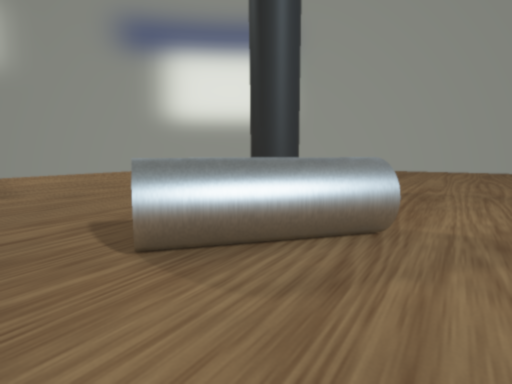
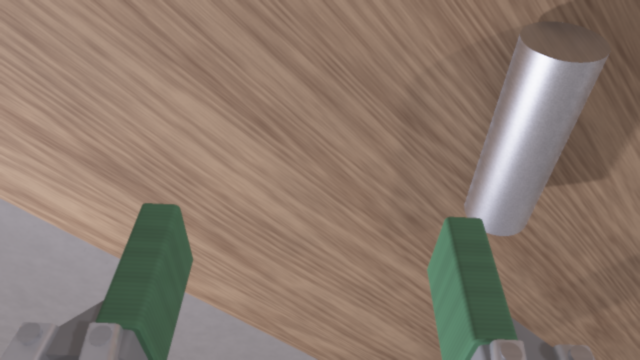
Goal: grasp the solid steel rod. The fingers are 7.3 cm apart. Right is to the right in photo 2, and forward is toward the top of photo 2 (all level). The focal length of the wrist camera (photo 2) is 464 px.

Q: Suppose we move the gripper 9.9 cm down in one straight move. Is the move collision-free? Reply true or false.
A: true

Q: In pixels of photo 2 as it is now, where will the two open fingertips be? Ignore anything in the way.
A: (237, 60) and (401, 68)

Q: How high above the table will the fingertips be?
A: 4.7 cm

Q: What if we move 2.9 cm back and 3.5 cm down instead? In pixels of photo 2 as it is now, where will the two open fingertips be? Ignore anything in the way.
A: (222, 211) and (408, 219)

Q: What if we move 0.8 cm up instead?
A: (181, 255) and (439, 267)
